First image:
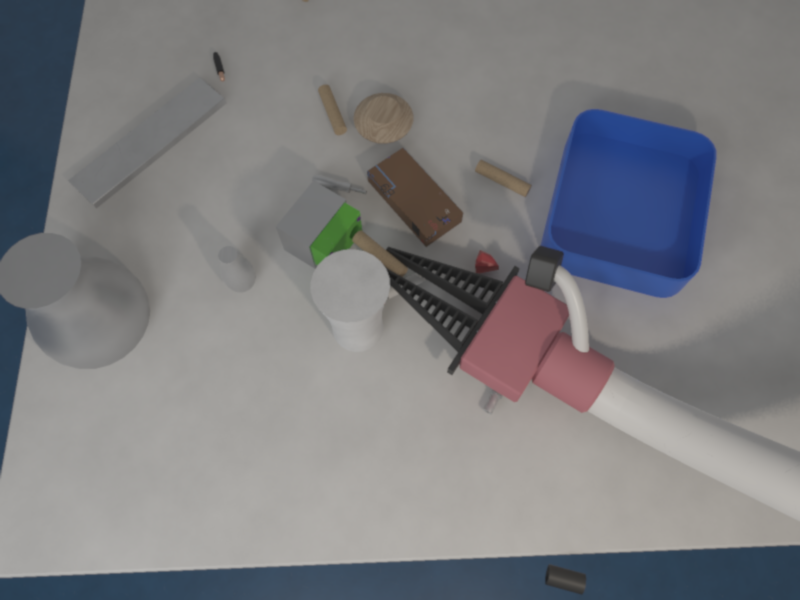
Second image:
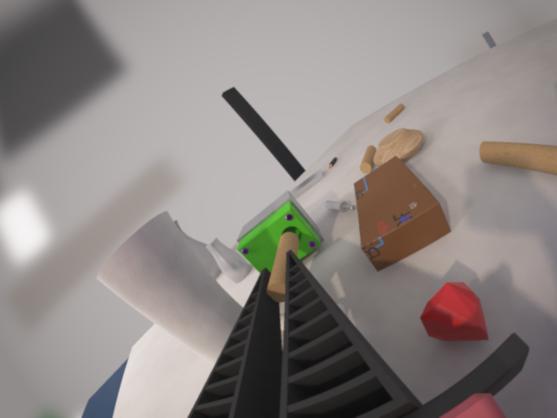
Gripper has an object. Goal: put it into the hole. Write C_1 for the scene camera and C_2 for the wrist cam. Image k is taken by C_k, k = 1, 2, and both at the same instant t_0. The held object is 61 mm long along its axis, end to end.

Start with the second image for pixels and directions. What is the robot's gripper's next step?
Swing the object's rear end 8° right and 5° towards the camera, pivoting on its leading end. Shift the object 2.2 mm right and 1.2 mm towards the camera. Then slide it straight in.
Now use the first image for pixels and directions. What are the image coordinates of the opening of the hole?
[354, 231]
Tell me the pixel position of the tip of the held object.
[357, 236]
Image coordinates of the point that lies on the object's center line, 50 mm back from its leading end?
[394, 267]
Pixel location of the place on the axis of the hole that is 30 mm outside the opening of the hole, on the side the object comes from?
[379, 246]
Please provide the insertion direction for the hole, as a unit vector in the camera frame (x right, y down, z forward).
[-0.84, -0.51, 0.21]
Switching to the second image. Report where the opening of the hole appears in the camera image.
[291, 235]
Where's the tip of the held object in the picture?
[289, 240]
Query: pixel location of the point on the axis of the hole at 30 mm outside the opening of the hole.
[294, 252]
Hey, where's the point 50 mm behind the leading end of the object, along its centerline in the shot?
[282, 281]
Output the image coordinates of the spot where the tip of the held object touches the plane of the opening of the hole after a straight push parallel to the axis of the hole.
[289, 237]
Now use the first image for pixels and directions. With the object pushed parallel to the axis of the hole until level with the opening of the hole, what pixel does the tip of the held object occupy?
[352, 233]
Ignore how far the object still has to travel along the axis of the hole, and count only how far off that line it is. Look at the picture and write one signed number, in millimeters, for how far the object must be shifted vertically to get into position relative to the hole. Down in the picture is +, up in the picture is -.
-2.3 mm
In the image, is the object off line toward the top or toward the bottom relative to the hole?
Toward the bottom
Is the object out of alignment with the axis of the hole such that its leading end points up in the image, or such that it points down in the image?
Up
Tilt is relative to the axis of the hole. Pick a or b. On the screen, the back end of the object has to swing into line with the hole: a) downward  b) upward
b
